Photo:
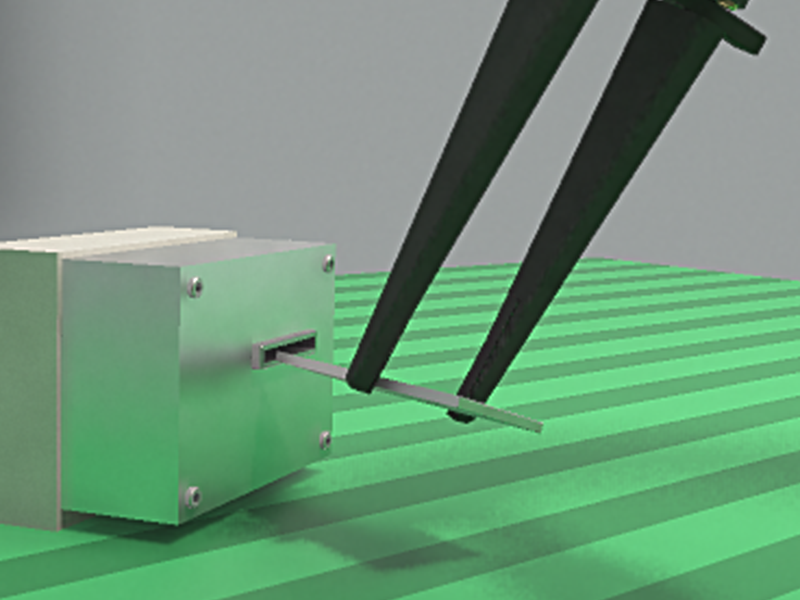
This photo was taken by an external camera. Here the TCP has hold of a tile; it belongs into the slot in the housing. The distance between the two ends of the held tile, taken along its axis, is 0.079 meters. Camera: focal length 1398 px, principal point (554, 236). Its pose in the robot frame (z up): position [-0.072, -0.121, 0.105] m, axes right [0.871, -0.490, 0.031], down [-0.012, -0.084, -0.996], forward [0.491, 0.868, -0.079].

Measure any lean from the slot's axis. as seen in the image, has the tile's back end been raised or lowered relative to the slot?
it's been lowered.
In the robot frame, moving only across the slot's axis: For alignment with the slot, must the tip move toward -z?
No
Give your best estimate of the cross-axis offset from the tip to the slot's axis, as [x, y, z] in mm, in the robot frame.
[-0.2, -0.1, 4.7]
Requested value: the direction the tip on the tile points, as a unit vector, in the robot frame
[-0.22, 0.98, -0.01]
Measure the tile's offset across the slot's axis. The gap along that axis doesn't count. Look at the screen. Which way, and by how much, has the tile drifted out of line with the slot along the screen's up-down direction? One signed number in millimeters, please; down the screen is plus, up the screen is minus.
+4.5 mm
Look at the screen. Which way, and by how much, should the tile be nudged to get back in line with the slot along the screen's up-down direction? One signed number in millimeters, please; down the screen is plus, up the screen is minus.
-4.5 mm
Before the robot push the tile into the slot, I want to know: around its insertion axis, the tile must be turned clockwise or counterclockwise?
Counterclockwise
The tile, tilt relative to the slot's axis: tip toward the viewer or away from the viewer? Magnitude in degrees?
29° away
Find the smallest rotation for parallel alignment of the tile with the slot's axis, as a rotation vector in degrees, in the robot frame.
[0, 0, 30]
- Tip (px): (316, 368)
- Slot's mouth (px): (290, 349)
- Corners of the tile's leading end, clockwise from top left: (277, 351), (357, 376), (354, 385), (274, 360)
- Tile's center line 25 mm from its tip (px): (369, 381)
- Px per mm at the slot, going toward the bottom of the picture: 3.7
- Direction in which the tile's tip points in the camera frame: [-0.67, -0.07, 0.74]
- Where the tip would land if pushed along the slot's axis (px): (290, 366)
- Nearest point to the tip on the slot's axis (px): (316, 351)
